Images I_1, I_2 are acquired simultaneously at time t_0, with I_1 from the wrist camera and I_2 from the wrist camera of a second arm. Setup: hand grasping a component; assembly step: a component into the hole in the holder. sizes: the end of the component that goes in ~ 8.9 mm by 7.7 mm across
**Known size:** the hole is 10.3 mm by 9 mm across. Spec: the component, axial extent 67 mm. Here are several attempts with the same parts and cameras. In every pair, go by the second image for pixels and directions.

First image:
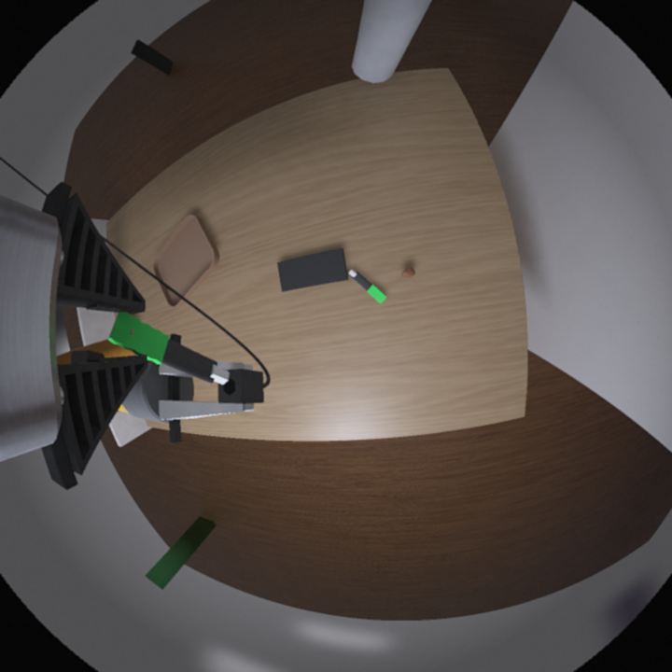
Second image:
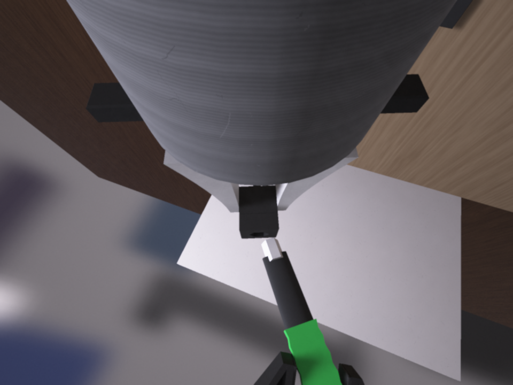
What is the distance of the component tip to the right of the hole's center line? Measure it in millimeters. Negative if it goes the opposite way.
5.2
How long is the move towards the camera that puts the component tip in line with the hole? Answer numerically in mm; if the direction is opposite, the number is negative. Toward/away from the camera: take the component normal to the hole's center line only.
0.2

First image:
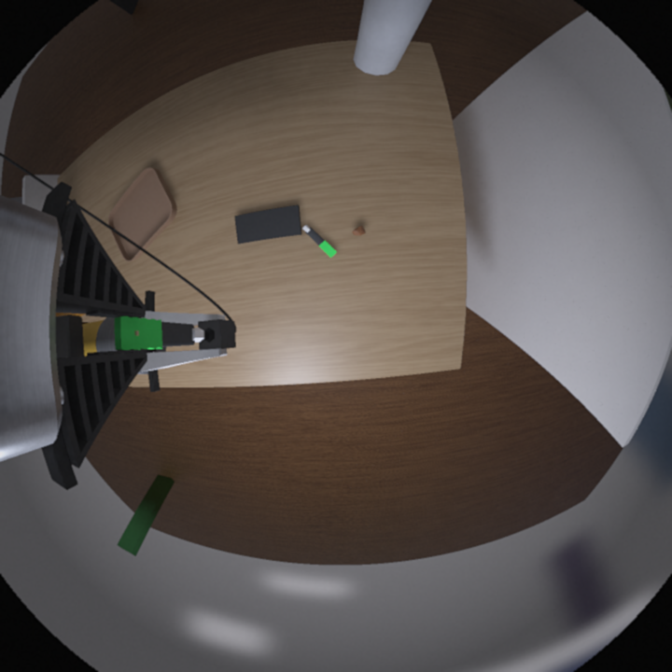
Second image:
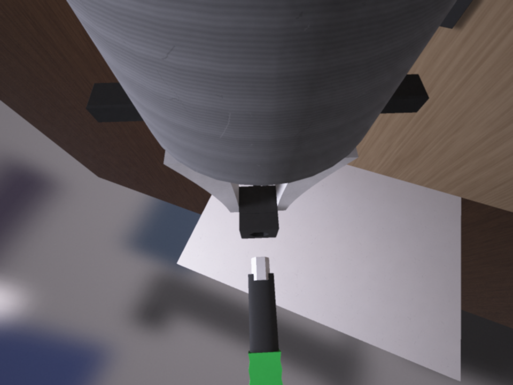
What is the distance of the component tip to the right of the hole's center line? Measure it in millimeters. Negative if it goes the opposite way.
0.1
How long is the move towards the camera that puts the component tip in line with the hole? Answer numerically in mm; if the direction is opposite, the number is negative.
-0.2

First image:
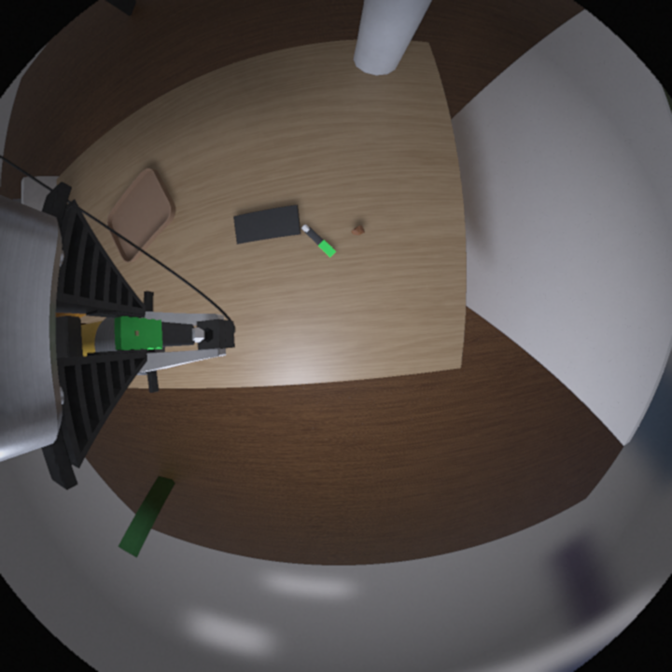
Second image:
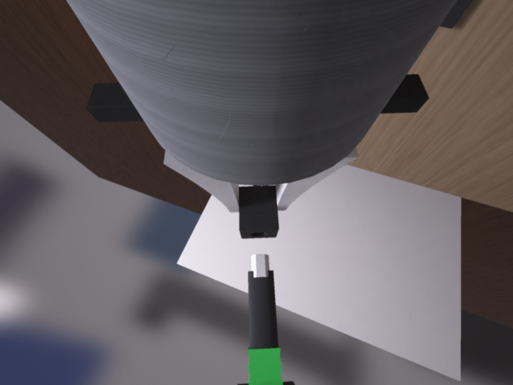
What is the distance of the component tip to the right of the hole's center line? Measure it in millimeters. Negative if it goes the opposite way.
0.0
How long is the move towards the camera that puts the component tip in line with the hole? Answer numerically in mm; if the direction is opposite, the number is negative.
0.0

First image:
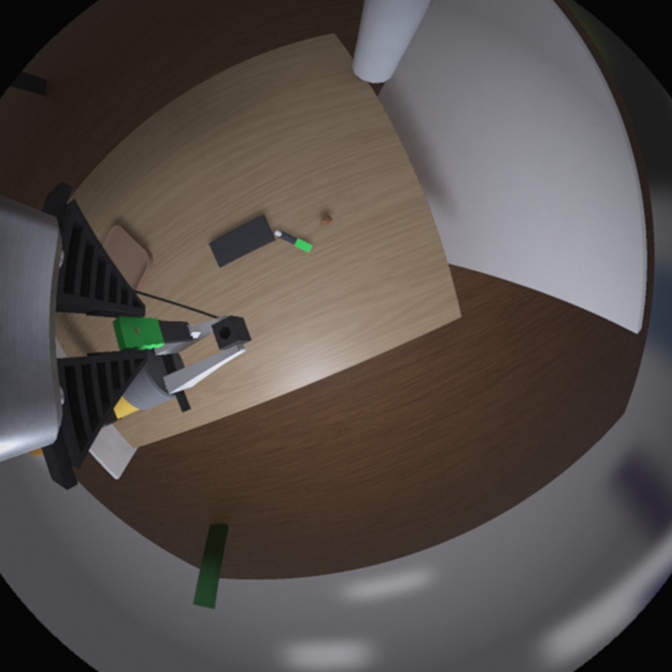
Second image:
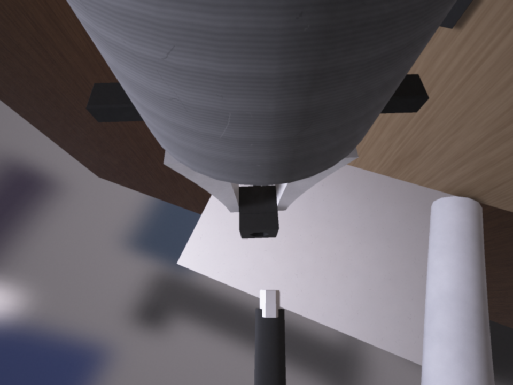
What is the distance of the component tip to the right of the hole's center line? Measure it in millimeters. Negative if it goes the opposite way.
3.9
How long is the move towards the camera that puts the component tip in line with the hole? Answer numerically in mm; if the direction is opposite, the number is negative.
-6.8

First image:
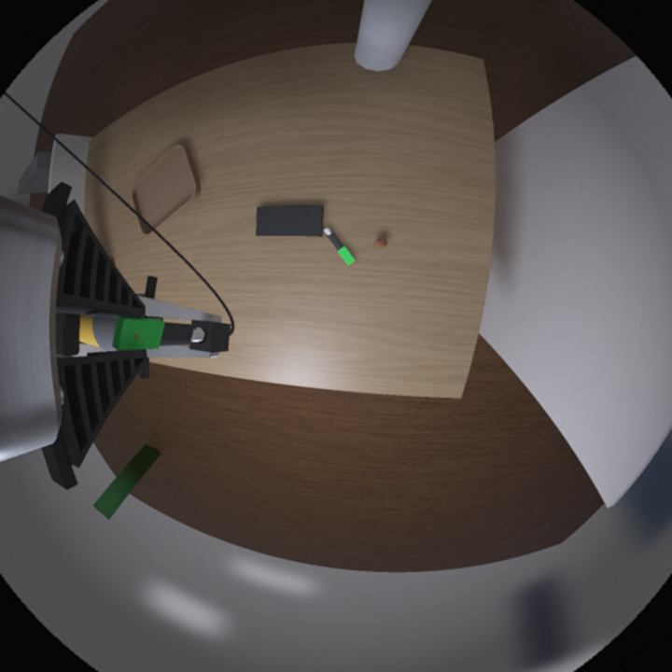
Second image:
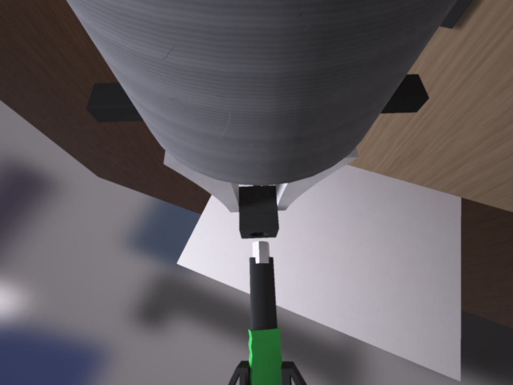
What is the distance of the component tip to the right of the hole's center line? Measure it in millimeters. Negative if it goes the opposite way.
0.8
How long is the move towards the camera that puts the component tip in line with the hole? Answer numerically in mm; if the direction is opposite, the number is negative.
1.5

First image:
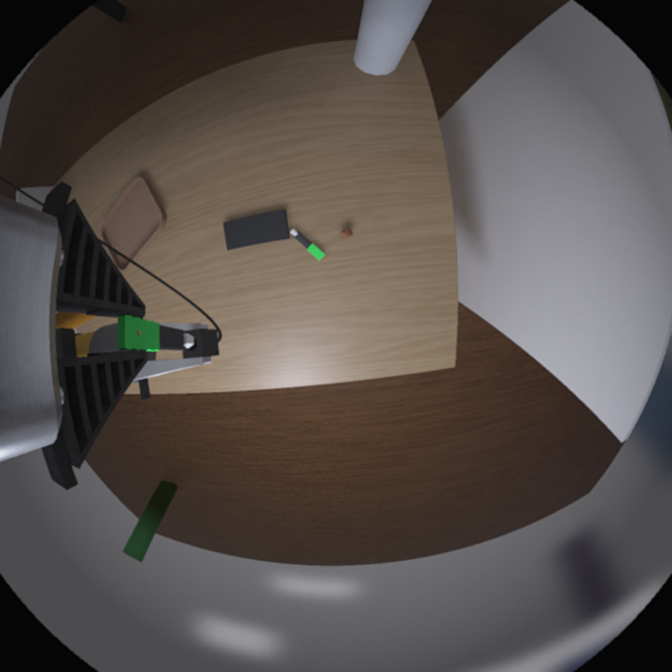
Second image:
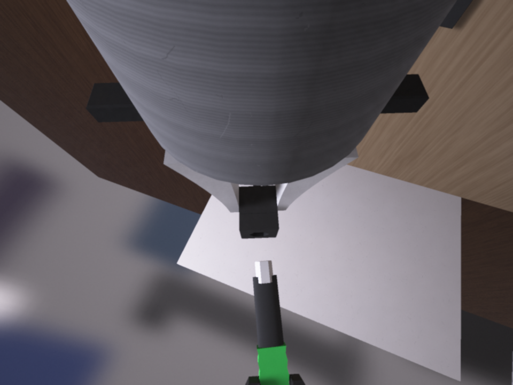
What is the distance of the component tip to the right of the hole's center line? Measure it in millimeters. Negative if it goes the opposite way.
1.6
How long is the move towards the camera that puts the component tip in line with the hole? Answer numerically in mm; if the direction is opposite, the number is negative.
6.7
